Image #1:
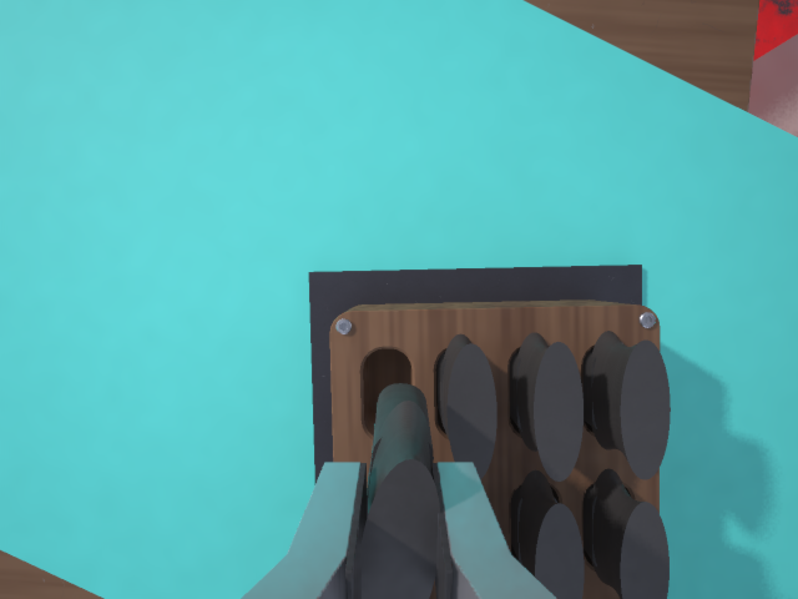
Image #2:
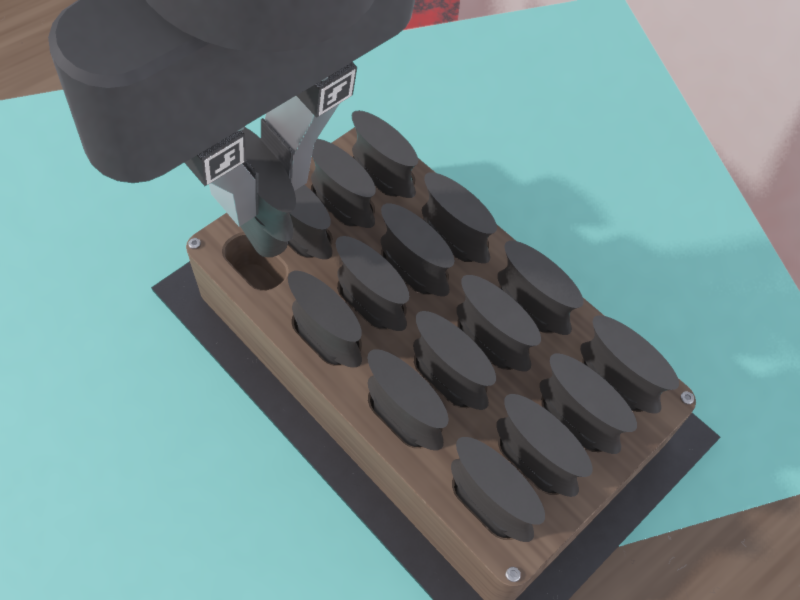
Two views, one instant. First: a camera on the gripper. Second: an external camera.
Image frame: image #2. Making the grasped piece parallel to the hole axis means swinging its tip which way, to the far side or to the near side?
near side
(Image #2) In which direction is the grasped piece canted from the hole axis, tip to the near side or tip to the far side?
far side
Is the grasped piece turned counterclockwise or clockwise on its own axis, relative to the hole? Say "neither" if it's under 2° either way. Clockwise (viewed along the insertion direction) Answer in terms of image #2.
clockwise
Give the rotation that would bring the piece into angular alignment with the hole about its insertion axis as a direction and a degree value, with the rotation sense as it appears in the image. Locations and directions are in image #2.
anticlockwise 8.0 deg
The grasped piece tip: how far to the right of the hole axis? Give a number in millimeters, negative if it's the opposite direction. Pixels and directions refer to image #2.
5.2
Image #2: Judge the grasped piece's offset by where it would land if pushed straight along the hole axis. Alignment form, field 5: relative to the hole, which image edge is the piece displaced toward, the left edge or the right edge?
Right edge
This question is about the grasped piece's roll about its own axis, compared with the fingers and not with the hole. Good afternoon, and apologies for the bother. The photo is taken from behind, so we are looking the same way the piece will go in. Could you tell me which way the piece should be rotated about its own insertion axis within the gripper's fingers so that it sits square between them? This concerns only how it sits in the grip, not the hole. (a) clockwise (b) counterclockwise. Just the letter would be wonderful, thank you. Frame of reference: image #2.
b
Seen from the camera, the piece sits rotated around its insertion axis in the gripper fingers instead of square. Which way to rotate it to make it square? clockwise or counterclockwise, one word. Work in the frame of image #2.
counterclockwise
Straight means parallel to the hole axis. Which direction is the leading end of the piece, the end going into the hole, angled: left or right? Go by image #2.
left
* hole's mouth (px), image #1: [387, 395]
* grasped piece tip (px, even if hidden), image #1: [398, 427]
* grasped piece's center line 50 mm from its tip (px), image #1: [398, 554]
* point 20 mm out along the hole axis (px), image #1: [386, 411]
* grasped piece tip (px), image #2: [260, 228]
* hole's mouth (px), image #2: [255, 260]
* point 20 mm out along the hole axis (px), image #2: [249, 236]
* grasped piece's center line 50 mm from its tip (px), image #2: [261, 169]
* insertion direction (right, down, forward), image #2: [-0.03, 0.51, 0.86]
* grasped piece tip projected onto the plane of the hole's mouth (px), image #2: [266, 260]
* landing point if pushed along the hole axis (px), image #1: [398, 404]
